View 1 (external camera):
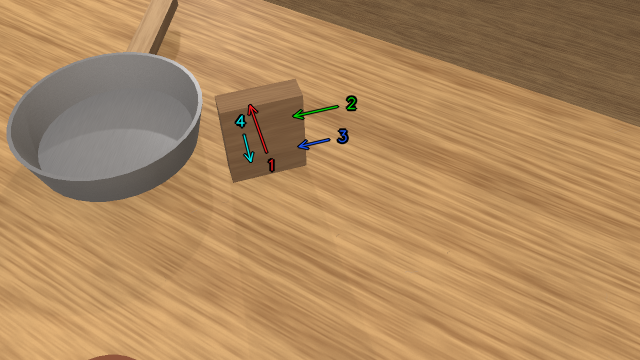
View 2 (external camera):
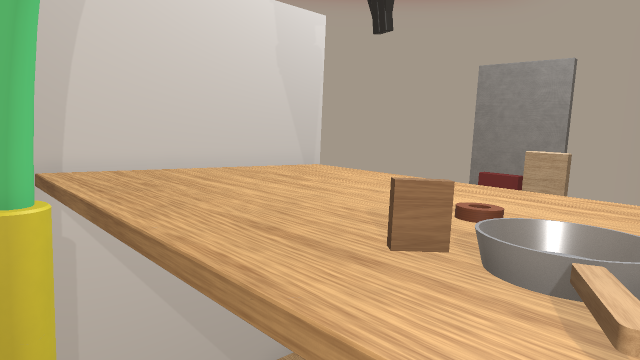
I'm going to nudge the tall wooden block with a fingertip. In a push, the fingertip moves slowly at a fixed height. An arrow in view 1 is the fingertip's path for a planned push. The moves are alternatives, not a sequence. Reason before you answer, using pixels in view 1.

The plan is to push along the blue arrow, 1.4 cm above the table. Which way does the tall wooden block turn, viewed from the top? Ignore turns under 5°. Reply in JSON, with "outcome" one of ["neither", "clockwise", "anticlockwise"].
Center of mass: (263, 132)
Path: (328, 139) to (299, 146)
The line of the push goes through the center of mass.
That leaves almost no lever to turn it.
Answer: {"outcome": "neither"}

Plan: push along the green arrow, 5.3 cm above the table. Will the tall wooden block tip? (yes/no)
Center of mass: (263, 132)
Path: (337, 106) to (294, 116)
The push is 5.3 cm up, and the edge of the base is 3.2 cm past the center of mass.
Tipping takes table friction over about 0.6, and most tables have less.
Answer: no
